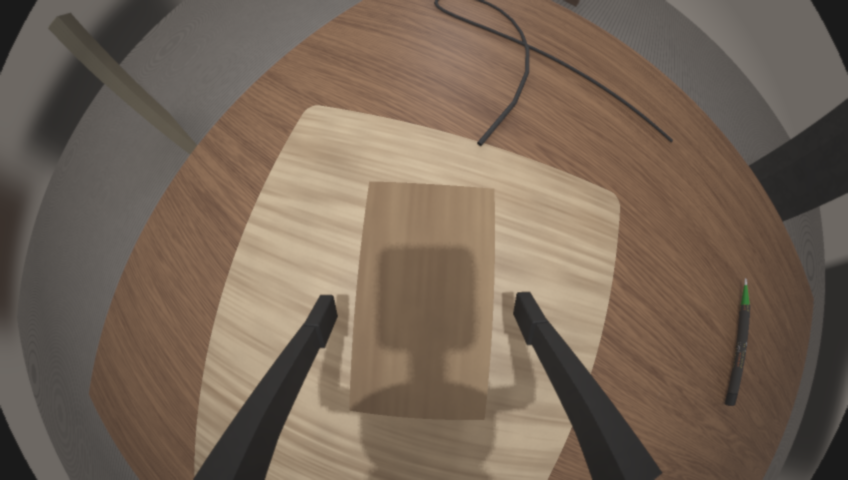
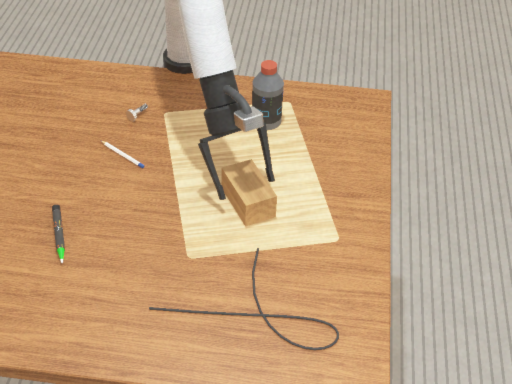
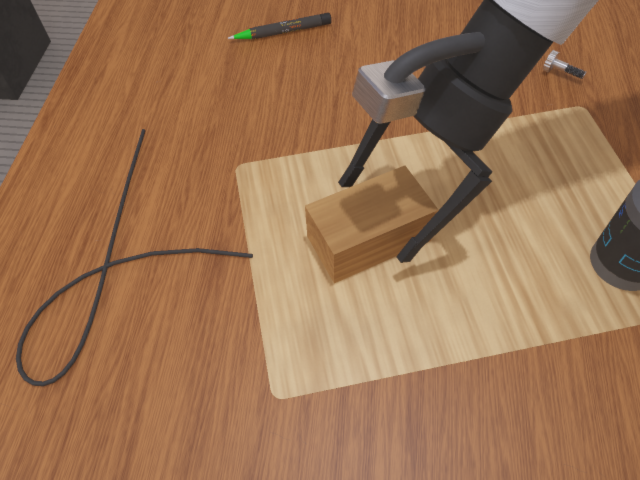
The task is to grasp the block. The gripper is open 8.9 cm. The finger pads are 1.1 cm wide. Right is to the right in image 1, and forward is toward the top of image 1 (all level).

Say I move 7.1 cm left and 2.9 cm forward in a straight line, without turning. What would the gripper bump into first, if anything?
The block
